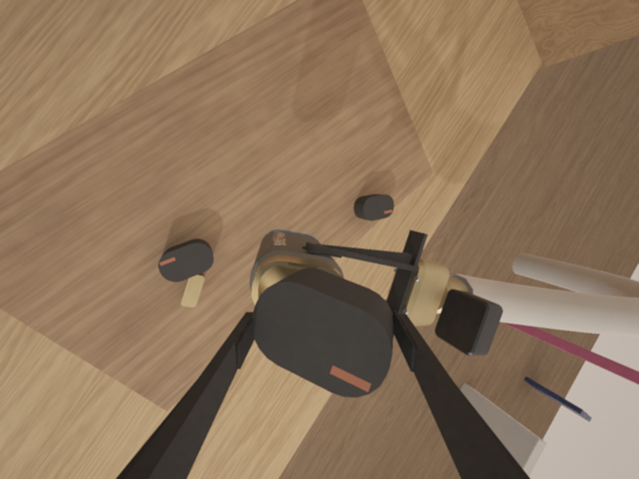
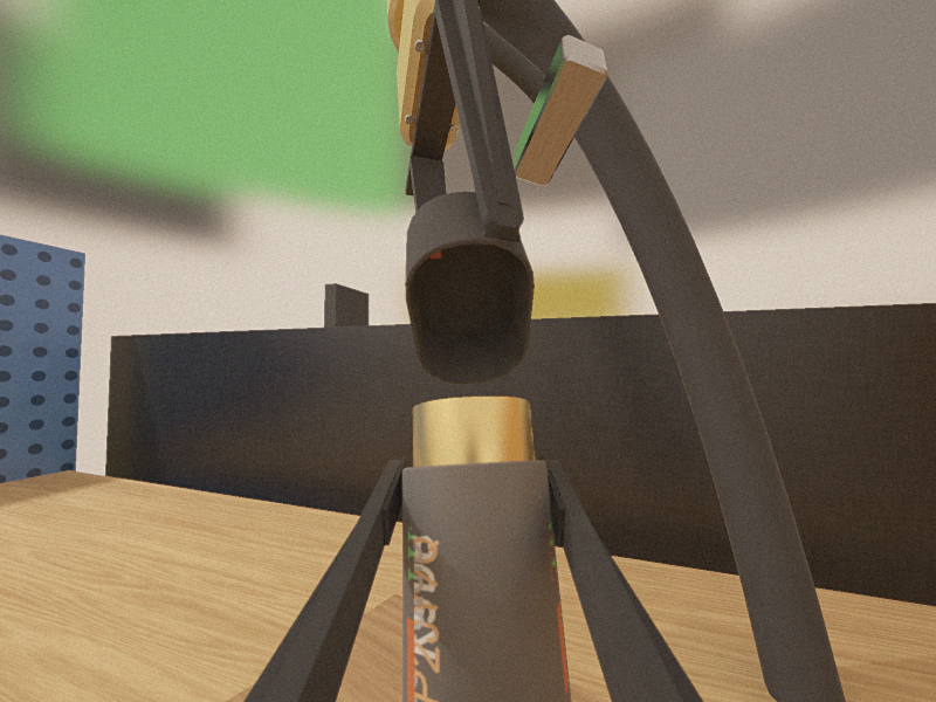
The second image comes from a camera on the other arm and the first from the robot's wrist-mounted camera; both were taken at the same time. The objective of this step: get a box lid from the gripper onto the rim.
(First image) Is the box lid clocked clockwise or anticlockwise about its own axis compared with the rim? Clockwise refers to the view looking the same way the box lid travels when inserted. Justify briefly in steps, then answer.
Across its leading end, its midline runs from [282, 290] to [390, 337]
Matched to the rim, that would run from [281, 295] to [392, 332]
So it's rolled about 5° clockwise
Final answer: clockwise
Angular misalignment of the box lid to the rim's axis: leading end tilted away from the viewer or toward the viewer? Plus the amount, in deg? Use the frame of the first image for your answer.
13° away
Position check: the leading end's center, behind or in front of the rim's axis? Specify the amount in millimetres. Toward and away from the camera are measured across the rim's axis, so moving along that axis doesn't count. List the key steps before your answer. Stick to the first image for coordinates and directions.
The first image: leading end at [333, 312], rim at [300, 292]
The second image: leading end at [472, 324], rim at [467, 412]
Let g be the gap along the axis, d the offset away from the first image's camera, and s the offset to the right in the first image
s ≈ 13.8 mm
In the first image it looks 14.2 mm out along the axis: 0.38 g + 0.92 d - 0.1 s = 14.2
In the second image it looks 28.1 mm out along the axis: 0.99 g + 0.08 d + 0.12 s = 28.1
Solving: g = 26.2 mm, d = 6.1 mm
Final answer: 6.1 mm behind
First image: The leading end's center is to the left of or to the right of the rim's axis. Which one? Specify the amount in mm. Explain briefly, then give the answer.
Leading end at [333, 312], rim at [300, 292]
Gap along the axis ≈ 26.3 mm
Pushed straight on, it lands at [324, 293]
Its miss has a component of 22.5 px to the right
Scale that way ≈ 1.63 px/mm
Offset = 22.5 / 1.63 = 13.8 mm
Final answer: 13.8 mm right
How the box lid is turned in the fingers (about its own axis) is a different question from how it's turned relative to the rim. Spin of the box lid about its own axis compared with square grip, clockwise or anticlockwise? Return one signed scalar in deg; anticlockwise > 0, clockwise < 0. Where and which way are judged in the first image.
-17
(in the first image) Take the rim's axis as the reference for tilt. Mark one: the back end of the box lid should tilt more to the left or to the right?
right
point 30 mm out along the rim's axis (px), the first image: [305, 315]
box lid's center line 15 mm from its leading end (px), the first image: [325, 324]
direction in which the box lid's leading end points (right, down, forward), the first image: [0.28, -0.10, 0.96]
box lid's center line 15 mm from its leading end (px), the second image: [467, 296]
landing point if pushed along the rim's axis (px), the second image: [476, 405]
